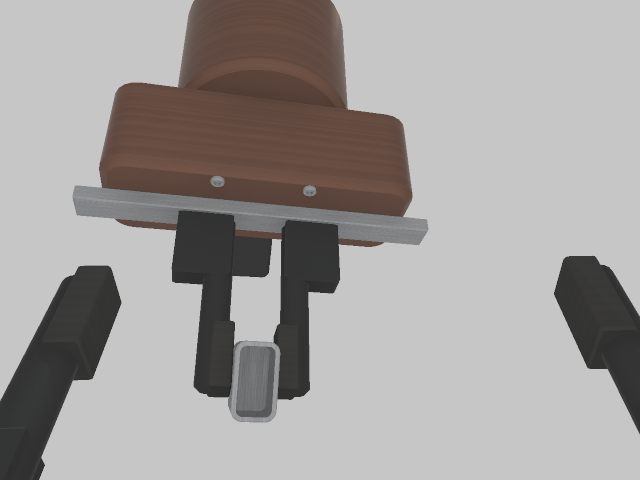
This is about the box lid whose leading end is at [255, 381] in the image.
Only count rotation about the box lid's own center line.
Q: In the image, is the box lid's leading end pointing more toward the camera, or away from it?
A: toward

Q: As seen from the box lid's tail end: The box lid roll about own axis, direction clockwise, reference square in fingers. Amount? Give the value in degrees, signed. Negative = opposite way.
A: 0

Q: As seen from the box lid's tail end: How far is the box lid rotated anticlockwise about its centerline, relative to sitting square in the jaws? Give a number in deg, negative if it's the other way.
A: 0

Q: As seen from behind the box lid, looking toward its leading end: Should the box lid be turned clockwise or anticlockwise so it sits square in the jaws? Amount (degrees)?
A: 0°
